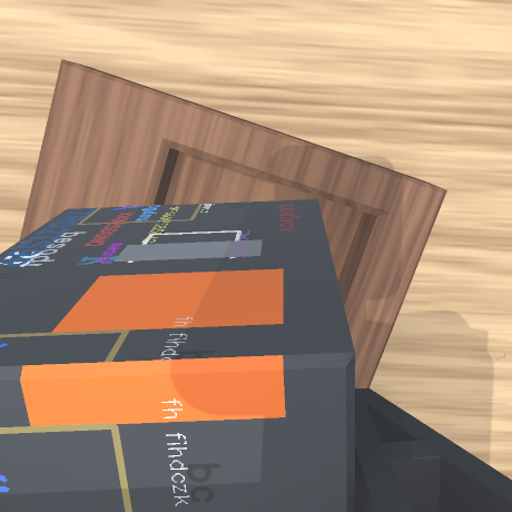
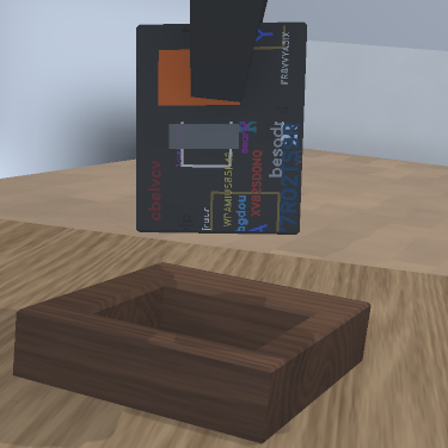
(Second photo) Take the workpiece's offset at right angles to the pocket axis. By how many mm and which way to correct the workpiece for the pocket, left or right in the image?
3 mm left

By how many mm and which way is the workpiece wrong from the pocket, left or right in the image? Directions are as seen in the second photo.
3 mm right

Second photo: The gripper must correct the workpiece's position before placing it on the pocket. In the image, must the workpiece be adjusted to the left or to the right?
To the left

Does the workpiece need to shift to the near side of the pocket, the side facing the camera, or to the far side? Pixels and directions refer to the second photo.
near

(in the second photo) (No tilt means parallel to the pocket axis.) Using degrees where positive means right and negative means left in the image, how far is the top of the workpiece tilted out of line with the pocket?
-5.3°

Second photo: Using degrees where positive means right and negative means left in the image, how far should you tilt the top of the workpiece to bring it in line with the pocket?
5.3°

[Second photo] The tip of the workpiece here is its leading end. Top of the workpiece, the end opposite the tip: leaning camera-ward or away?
Away
